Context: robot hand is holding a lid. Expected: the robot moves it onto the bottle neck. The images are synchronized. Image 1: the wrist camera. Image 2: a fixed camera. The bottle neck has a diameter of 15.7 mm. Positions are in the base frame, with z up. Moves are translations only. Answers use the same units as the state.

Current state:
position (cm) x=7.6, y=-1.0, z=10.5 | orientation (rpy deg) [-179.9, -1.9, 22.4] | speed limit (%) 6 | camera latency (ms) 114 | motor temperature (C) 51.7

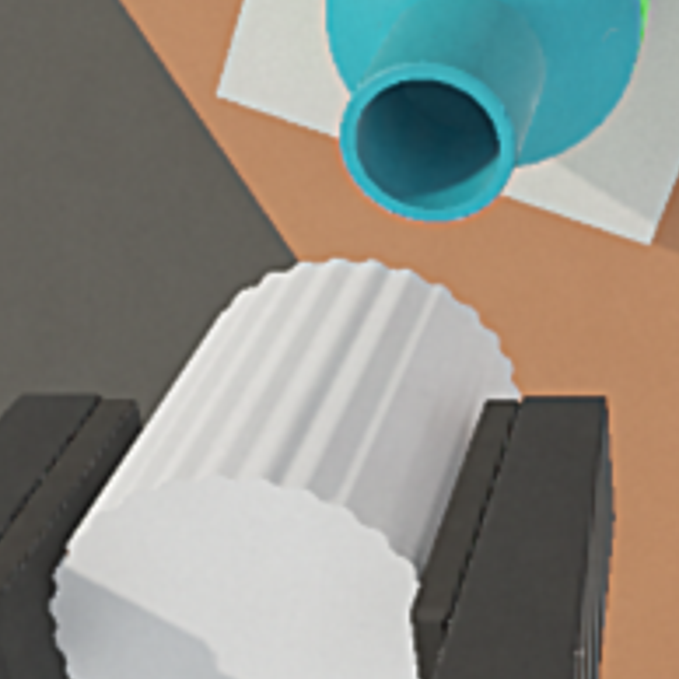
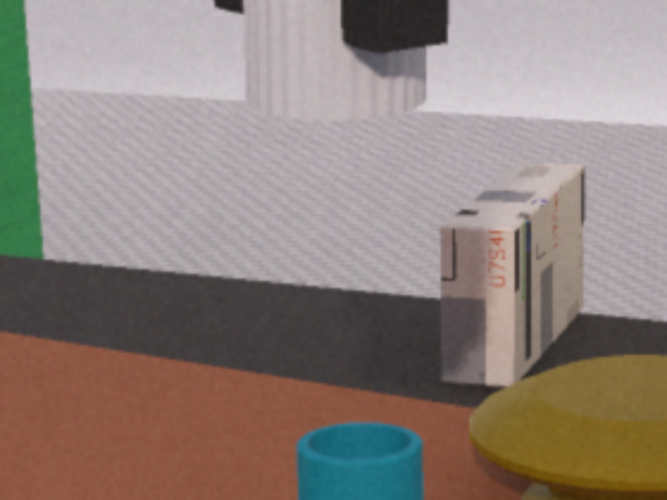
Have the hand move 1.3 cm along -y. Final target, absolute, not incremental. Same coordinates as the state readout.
x=7.6, y=-2.3, z=10.5
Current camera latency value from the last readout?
114 ms
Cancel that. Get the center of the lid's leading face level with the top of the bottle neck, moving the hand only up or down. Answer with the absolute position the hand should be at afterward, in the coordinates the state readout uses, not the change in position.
x=7.6, y=-1.0, z=6.3
